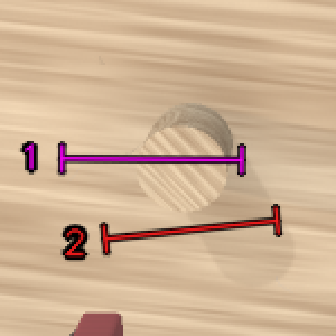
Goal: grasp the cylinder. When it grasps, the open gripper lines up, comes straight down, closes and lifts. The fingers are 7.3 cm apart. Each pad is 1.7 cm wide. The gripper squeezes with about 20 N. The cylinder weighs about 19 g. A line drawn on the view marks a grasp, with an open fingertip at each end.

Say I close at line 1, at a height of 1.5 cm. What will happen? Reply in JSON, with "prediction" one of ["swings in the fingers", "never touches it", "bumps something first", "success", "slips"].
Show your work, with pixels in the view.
Open fingertips: (62, 158) and (241, 160)
Way in: clear.
The fingers overlap it by 1.7 cm from their tips.
Width at the pads: 3.4 cm
Once gripped, the pads press on it head-on.
Weight: about 19 g
Center of mass: (186, 155), 0.2 cm horizontally from the middle of where it's gripped
The pads can hold that.
Answer: {"prediction": "success"}
